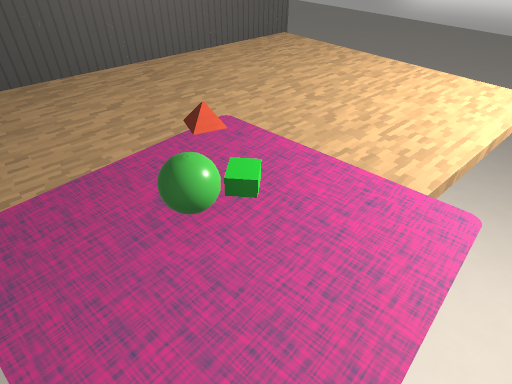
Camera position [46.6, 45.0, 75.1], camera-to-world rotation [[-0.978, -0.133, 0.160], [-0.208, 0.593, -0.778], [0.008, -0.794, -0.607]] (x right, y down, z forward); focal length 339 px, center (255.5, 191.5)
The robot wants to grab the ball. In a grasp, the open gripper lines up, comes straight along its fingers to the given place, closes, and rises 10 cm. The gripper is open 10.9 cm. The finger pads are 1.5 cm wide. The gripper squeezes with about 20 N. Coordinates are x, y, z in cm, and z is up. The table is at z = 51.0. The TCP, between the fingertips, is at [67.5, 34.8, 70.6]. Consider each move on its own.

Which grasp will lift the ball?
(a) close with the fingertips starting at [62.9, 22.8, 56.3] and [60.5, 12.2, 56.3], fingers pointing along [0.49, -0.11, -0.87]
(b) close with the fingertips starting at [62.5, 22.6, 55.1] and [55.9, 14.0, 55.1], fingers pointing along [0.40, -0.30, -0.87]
(b)
